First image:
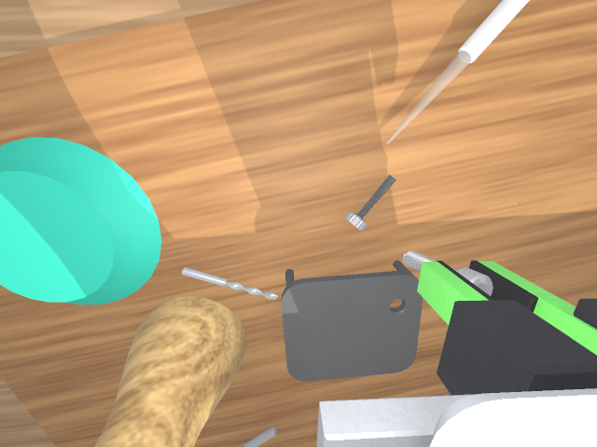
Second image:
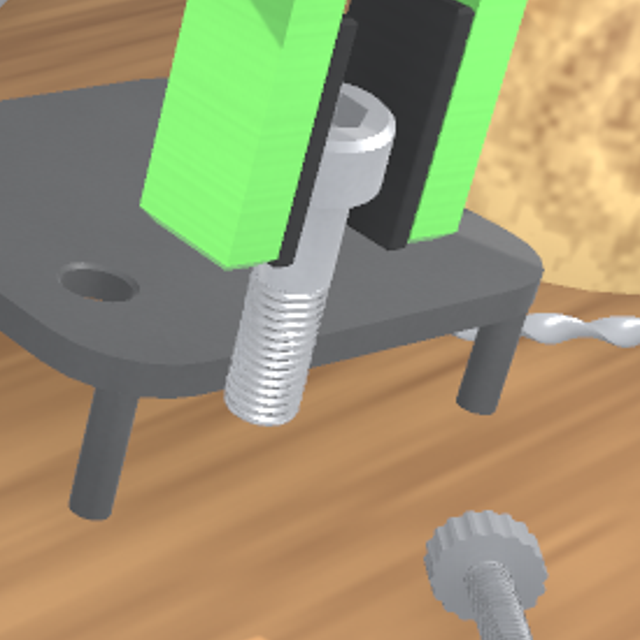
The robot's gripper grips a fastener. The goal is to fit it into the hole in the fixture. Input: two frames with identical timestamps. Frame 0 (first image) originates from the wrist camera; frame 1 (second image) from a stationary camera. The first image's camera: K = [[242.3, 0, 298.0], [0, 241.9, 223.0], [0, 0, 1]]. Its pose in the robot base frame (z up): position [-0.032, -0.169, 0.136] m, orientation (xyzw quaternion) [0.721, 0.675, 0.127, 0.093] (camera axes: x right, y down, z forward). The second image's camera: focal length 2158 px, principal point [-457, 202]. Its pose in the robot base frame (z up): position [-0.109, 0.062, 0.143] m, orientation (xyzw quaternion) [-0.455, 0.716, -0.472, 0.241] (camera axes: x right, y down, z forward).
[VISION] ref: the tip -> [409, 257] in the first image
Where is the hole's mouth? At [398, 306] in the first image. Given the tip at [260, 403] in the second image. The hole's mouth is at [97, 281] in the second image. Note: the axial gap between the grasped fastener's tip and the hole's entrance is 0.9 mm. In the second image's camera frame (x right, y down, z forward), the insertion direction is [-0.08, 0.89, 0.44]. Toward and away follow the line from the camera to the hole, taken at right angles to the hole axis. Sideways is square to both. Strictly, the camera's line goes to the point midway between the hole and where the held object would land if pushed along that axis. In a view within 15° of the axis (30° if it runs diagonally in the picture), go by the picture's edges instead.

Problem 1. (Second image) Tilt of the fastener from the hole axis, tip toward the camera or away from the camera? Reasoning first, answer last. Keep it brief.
Tip at [260, 403]
20 mm back along its center line: [295, 258]
If it were straight, that would be at [304, 240]
The difference has a component of 16.0 px toward the camera
At about 3.92 px/mm, that's 16.0 / 3.92 = 4.1 mm
Its back end leans asin(4.1 / 20) = 12° that way, so its tip points away from the camera
So: away
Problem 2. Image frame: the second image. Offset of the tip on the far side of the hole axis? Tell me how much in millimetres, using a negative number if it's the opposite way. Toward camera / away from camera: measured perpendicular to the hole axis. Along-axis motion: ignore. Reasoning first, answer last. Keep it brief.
The second image: tip at [260, 403], hole at [97, 281]
The first image: tip at [409, 257], hole at [398, 306]
Let g be the gap along the axis, d the offset away from the second image's camera, and s the offset to the right in the second image
s ≈ 20.3 mm
In the second image it looks -9.1 mm out along the axis: 0.9 g + 0.44 d - 0.02 s = -9.1
In the first image it looks 18.9 mm across the axis (right is positive): -0.99 d - 0.14 s = 18.9
Solving: g = 1.1 mm, d = -22.0 mm
So: -22.0
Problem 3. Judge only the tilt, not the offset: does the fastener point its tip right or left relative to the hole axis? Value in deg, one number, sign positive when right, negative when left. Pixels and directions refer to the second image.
2
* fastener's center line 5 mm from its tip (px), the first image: [416, 260]
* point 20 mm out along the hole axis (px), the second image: [132, 130]
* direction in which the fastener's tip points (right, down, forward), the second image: [0.02, 0.80, 0.60]
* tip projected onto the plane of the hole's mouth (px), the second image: [258, 410]
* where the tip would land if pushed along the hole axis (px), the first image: [408, 257]
